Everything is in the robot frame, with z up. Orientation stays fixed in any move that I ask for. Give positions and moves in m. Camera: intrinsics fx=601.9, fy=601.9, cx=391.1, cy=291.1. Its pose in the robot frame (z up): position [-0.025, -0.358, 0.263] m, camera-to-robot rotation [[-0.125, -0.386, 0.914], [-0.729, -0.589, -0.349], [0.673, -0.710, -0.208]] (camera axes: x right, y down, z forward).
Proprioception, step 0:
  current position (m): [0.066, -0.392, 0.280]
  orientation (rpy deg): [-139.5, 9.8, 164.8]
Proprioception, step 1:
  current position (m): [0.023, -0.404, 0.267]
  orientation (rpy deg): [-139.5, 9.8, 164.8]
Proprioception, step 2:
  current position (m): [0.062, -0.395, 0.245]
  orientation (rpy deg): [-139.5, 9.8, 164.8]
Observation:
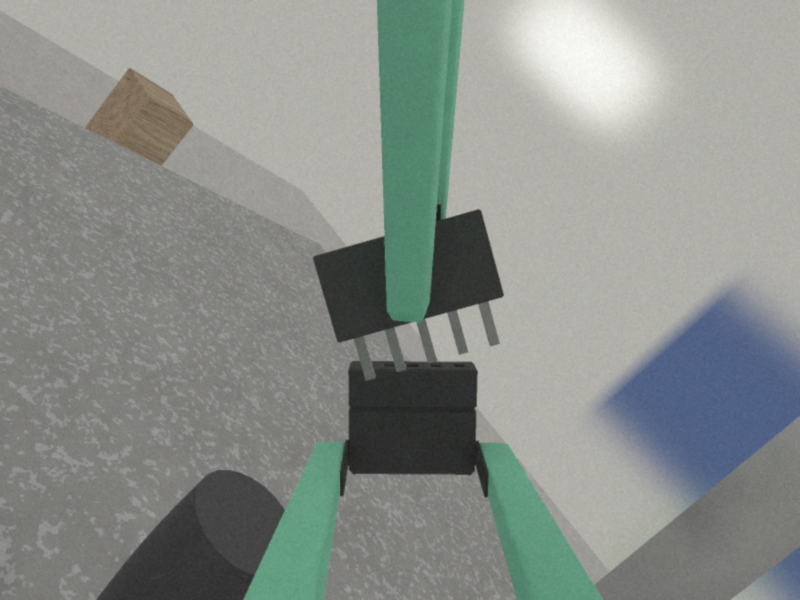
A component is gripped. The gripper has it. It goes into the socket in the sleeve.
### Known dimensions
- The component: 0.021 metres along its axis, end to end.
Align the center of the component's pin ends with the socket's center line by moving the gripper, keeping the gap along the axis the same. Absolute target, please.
[0.095, -0.402, 0.240]
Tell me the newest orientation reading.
[-139.5, 9.8, 164.8]
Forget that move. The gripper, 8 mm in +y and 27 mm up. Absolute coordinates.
[0.062, -0.387, 0.272]
